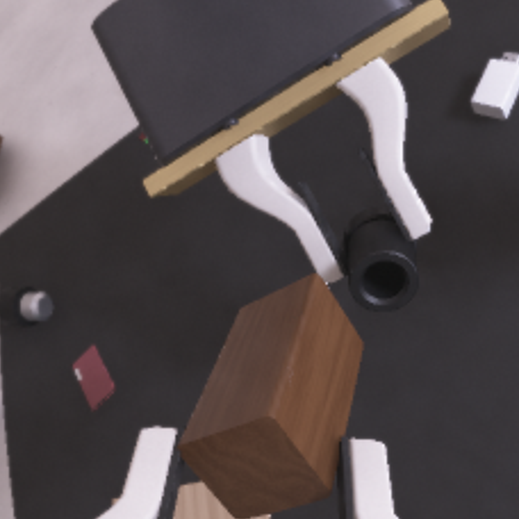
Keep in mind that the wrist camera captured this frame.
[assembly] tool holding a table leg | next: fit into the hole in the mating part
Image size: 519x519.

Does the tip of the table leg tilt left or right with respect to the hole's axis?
Right
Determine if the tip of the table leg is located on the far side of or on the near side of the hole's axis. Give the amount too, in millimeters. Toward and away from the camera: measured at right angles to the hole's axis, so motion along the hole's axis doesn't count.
Far side, 2.1 mm
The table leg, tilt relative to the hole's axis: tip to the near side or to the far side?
Far side
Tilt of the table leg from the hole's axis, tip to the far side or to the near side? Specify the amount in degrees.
Far side, 3 degrees
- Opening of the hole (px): [383, 283]
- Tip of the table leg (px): [312, 292]
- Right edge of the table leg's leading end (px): [330, 293]
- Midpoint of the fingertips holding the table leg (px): [262, 444]
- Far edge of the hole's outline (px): [383, 301]
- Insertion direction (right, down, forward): [0.18, -0.36, 0.91]
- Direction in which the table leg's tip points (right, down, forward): [0.28, -0.32, 0.90]
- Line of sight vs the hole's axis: 31 degrees
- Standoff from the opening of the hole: 0.6 mm
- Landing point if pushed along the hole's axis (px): [312, 291]
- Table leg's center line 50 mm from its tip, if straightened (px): [298, 421]
